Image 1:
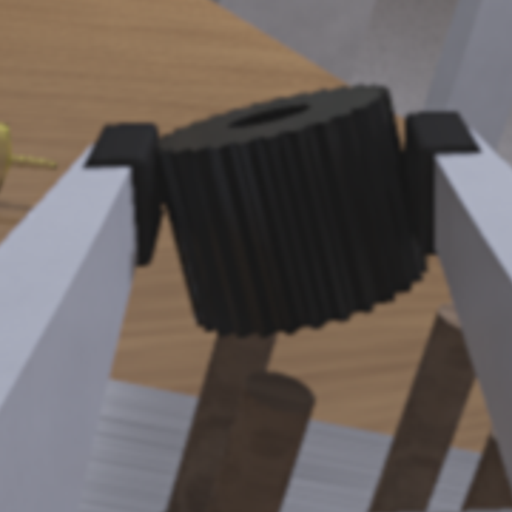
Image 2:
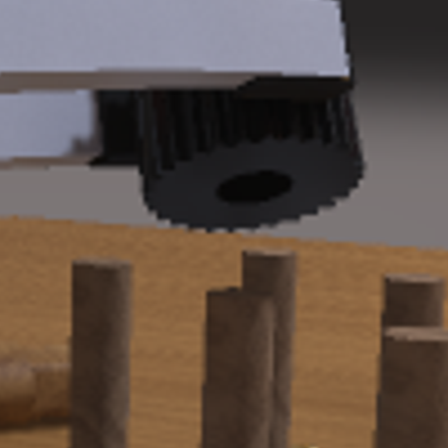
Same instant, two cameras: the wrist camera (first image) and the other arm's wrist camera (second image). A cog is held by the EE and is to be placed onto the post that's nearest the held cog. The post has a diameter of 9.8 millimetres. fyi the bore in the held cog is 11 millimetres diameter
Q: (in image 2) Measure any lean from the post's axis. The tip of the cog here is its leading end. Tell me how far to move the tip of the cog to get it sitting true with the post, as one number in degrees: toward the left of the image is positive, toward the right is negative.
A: 10°
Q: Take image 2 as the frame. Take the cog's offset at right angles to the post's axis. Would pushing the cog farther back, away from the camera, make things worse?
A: Yes
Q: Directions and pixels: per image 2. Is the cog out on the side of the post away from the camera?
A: Yes
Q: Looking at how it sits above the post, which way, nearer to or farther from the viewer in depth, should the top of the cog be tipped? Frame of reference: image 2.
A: Toward the viewer
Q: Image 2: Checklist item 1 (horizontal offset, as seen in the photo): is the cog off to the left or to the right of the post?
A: Right
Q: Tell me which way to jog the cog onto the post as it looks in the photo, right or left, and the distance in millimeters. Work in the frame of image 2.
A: Left, 1 millimeter
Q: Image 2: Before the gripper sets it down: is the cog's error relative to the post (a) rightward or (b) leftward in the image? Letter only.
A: a
